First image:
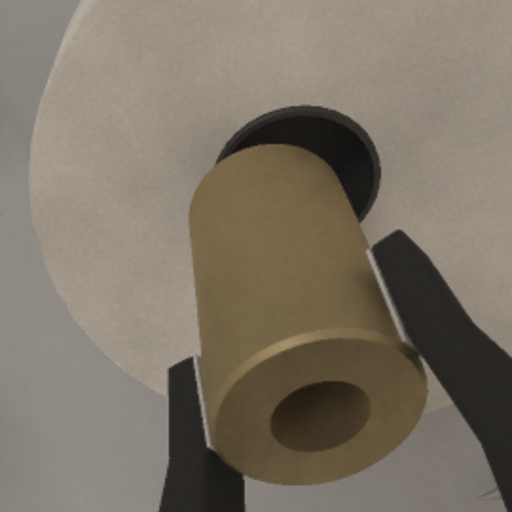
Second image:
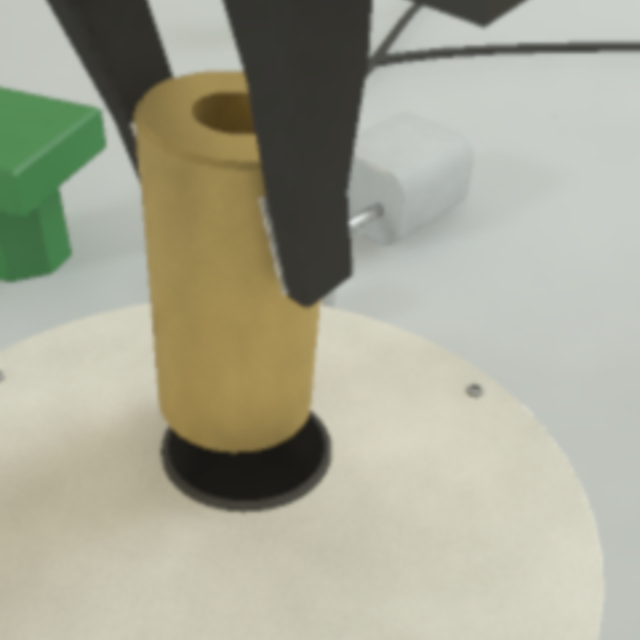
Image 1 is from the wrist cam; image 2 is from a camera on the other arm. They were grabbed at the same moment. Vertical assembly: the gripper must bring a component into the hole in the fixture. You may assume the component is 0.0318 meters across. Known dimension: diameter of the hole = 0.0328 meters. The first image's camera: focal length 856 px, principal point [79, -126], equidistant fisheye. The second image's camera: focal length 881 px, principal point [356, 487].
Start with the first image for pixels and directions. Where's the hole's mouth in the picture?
[297, 185]

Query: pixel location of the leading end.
[267, 214]

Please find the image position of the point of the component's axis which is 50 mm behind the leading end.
[309, 371]

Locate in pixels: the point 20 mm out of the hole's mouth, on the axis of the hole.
[310, 237]

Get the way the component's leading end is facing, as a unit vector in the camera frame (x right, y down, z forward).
[0.07, -0.12, 0.99]

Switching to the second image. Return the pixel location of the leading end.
[235, 396]

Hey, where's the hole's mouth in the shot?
[247, 444]

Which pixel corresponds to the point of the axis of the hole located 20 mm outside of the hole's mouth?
[244, 369]

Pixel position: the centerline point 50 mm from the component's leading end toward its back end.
[237, 175]

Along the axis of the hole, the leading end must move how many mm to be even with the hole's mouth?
7.3 mm

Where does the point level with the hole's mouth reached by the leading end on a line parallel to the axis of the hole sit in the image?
[236, 422]

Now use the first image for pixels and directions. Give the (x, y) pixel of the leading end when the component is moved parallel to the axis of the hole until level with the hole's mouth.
[264, 195]

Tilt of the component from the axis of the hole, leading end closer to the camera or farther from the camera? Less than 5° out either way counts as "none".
none

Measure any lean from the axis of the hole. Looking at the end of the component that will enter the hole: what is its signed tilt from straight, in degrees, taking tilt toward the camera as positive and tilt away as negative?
-2°

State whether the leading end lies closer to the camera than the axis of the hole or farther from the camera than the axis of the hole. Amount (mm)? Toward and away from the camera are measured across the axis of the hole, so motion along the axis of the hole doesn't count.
Farther, 0.6 mm

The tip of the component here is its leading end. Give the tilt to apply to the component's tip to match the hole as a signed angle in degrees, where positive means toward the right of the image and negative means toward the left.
+3°

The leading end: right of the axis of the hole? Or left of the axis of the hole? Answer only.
Left

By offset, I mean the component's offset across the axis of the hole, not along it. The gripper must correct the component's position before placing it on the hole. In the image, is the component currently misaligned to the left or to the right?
To the left
